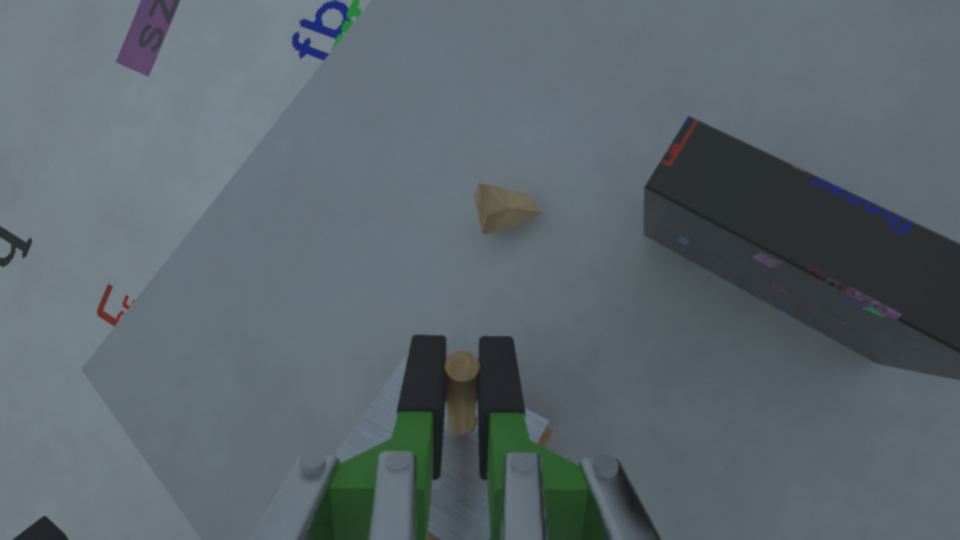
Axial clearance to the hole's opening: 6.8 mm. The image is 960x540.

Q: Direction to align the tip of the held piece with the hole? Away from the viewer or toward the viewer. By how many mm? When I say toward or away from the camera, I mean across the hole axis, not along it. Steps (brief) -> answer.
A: Leading end at (461, 420), hole at (462, 420)
Gap along the axis ≈ 6.8 mm
Pushed straight in, it lands at (461, 428)
Its miss has a component of 8.4 px toward the viewer
Scale that way ≈ 3.05 px/mm
Offset = 8.4 / 3.05 = 2.8 mm
Answer: Away, 2.8 mm
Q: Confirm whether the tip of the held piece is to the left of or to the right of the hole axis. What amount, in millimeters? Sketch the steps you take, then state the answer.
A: Leading end at (461, 420), hole at (462, 420)
Gap along the axis ≈ 6.8 mm
Pushed straight in, it lands at (461, 428)
Its miss has a component of 1.7 px to the left
Scale that way ≈ 3.15 px/mm
Offset = 1.7 / 3.15 = 0.5 mm
Answer: Left, 0.5 mm
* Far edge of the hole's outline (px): (461, 406)
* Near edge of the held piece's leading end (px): (462, 434)
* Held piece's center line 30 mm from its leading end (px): (462, 376)
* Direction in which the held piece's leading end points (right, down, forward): [-0.04, 0.60, 0.80]
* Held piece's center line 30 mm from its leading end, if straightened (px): (457, 378)
